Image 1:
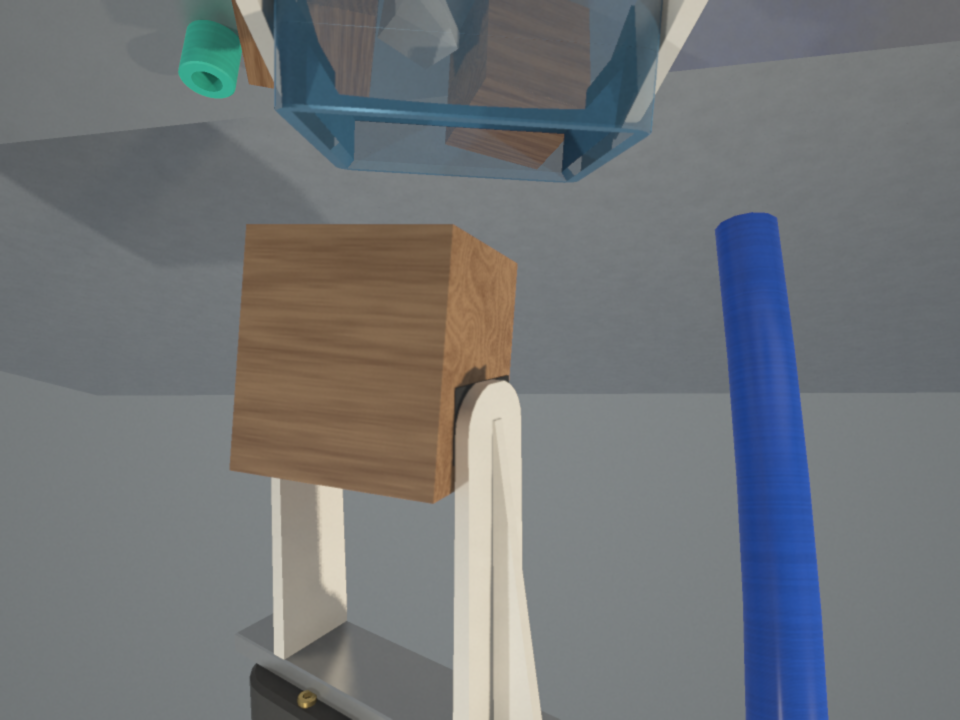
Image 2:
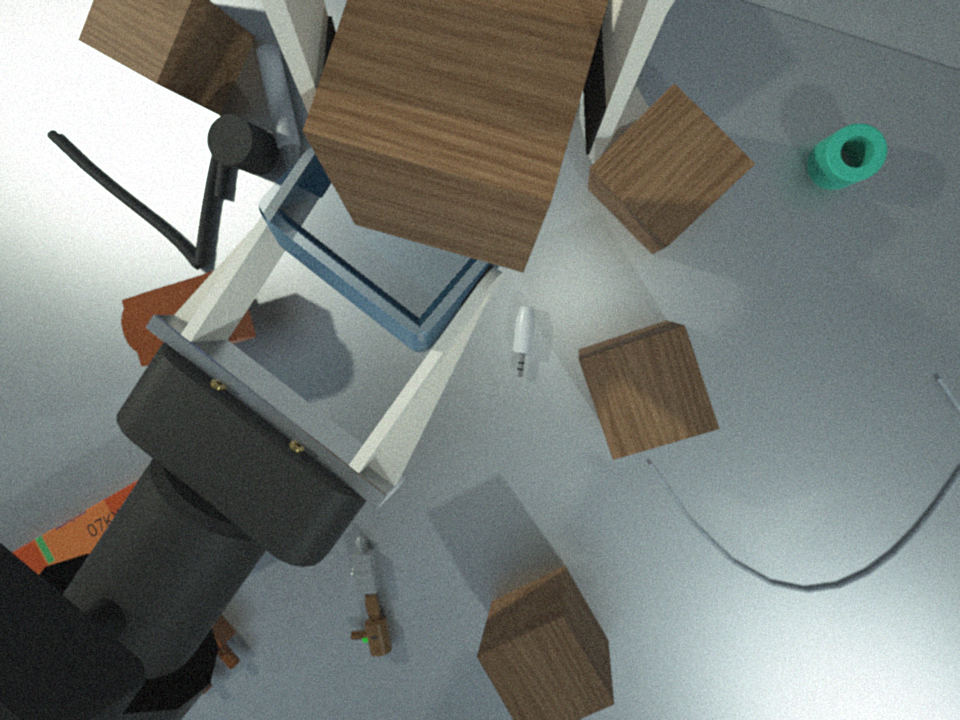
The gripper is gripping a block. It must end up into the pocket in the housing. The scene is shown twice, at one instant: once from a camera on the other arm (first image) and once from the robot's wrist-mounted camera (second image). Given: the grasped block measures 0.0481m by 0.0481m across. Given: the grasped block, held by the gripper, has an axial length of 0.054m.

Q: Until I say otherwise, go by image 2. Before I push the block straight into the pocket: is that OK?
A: No. Tilt the block's back end 3° right and 7° away from the camera, pivoting on its leading end. Turn it 22° clockwise, as seen from its back end. Shift the block 17 mm left. Then guide it straight in.

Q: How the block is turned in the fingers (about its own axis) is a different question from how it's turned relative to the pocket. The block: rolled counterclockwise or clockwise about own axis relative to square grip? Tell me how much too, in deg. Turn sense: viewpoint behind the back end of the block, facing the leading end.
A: Clockwise, 15°
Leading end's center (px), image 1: [396, 245]
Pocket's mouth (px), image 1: [461, 154]
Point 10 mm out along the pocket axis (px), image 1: [459, 200]
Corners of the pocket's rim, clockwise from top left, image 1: [306, 114], [620, 135], [560, 179], [353, 167]
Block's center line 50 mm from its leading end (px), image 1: [381, 451]
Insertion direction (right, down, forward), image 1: [0.05, -0.99, -0.14]
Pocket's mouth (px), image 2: [406, 194]
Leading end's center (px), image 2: [463, 168]
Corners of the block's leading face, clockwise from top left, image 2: [405, 67], [568, 113], [523, 272], [355, 224]
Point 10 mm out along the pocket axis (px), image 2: [404, 178]
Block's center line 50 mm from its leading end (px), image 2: [462, 61]
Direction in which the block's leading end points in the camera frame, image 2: [-0.02, 0.11, 0.99]
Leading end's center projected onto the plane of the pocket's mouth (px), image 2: [460, 203]
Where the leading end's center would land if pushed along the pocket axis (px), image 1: [398, 157]
